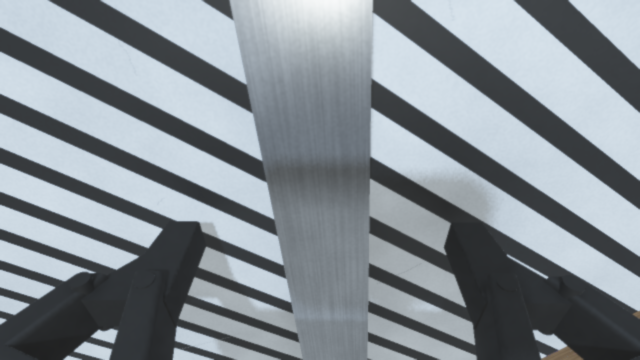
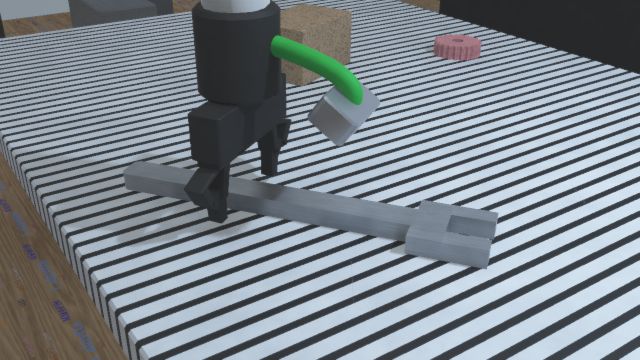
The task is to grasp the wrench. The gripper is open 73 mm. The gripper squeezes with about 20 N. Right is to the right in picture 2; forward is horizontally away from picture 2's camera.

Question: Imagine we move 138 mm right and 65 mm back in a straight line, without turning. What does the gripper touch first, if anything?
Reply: The wrench
